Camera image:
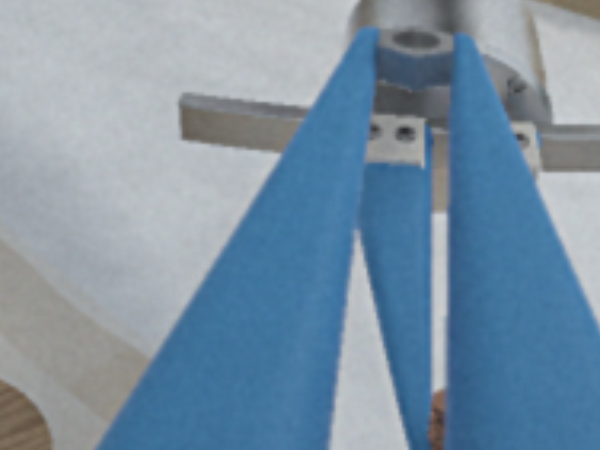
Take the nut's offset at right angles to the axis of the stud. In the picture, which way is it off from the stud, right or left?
left
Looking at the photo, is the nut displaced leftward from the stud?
Yes
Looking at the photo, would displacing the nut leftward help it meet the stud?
No
